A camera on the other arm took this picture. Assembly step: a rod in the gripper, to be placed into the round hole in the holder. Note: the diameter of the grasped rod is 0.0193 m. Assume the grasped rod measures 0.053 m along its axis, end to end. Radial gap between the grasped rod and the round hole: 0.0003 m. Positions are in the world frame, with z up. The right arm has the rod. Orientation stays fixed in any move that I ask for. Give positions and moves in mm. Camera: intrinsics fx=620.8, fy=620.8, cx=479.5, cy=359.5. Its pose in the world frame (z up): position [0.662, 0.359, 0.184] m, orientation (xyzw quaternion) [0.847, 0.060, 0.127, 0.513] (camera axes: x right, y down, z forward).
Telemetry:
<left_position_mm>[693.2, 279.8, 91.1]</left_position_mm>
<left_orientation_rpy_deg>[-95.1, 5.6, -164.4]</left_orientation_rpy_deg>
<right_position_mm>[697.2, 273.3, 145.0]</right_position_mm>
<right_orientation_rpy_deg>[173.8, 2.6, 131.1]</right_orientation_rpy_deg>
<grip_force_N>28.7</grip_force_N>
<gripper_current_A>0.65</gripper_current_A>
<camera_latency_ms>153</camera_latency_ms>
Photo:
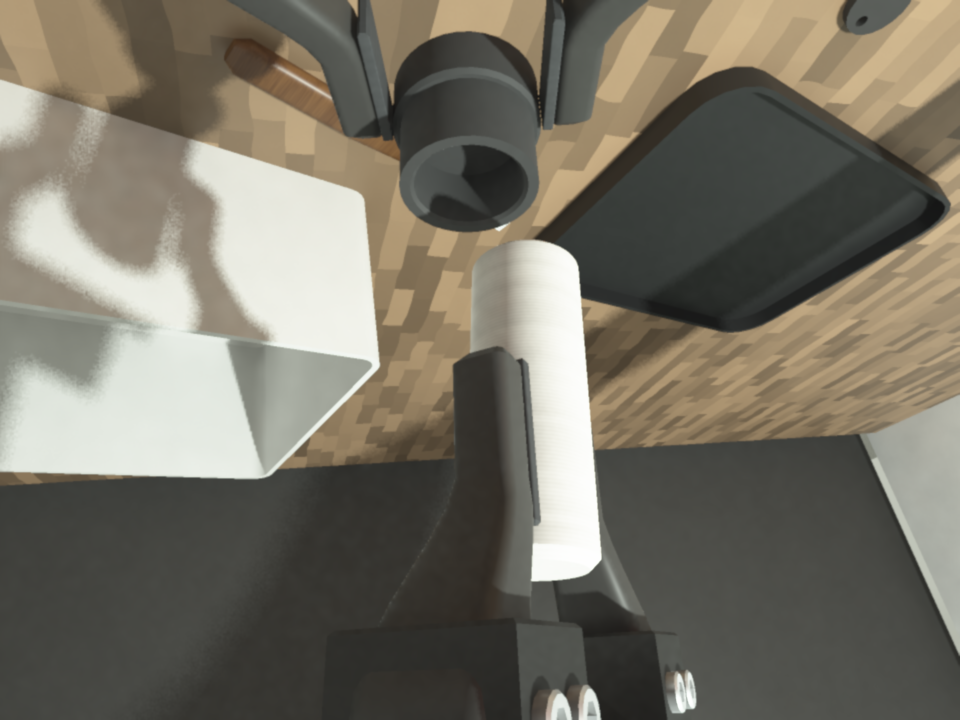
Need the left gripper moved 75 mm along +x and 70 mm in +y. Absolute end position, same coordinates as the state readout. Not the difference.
[768.2, 349.8, 91.1]

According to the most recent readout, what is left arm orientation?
[-95.1, 5.6, -164.4]

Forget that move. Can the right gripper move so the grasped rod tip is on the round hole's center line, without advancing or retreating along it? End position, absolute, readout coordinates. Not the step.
[685.9, 279.2, 144.0]
